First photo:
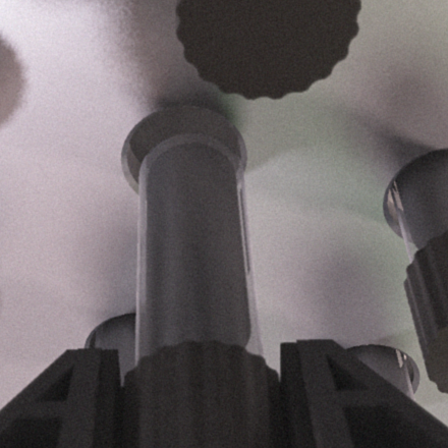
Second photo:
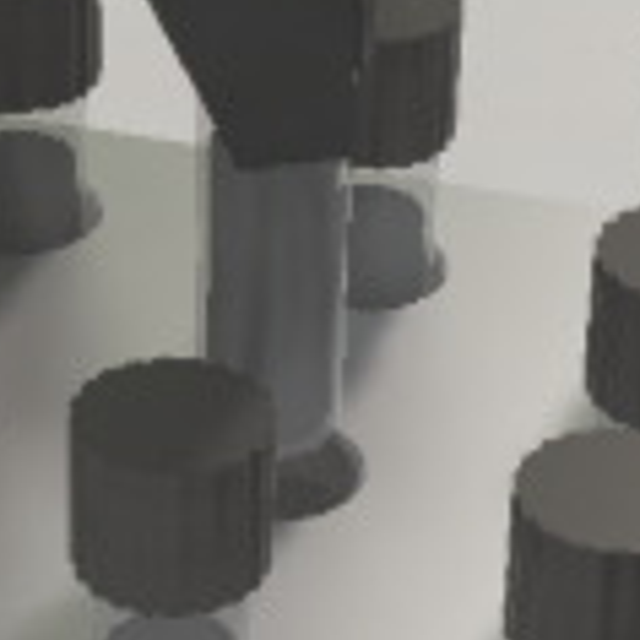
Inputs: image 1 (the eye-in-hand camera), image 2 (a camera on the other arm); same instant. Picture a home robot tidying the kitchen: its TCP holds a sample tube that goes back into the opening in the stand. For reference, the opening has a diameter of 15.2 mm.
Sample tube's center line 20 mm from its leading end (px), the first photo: [195, 272]
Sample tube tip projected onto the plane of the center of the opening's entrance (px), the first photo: [190, 153]
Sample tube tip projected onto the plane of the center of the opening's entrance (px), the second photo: [266, 461]
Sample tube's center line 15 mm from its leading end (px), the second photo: [271, 285]
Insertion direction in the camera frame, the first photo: [0.01, -0.63, 0.77]
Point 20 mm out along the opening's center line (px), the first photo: [187, 255]
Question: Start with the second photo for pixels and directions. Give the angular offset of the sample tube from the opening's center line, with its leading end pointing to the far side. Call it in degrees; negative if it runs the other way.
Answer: 0
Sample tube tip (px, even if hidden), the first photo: [191, 172]
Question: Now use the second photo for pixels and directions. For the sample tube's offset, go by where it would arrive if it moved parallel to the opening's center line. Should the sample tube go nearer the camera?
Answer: Yes
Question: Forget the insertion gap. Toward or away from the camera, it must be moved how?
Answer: Toward the camera
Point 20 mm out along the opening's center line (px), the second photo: [281, 285]
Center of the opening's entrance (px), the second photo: [276, 467]
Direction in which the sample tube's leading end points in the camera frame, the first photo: [0.01, -0.63, 0.77]
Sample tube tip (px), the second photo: [267, 422]
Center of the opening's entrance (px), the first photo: [184, 160]
